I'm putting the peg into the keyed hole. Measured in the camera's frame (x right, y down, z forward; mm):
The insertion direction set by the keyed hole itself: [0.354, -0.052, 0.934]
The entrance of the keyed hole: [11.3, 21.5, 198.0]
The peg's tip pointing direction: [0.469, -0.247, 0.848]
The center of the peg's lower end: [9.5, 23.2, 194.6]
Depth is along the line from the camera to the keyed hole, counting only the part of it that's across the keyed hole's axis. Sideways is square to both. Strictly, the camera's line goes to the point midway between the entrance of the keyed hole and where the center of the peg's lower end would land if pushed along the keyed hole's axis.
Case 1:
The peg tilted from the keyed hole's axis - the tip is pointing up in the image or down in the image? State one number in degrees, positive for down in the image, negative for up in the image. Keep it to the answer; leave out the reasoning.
-6
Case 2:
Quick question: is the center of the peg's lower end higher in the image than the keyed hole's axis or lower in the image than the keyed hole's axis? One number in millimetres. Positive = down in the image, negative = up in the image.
+1.1
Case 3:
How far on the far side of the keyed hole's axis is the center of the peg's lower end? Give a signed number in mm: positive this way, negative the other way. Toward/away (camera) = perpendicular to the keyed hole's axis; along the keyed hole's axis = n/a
+1.1
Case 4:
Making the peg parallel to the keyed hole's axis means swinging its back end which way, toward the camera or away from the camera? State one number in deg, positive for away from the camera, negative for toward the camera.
-12
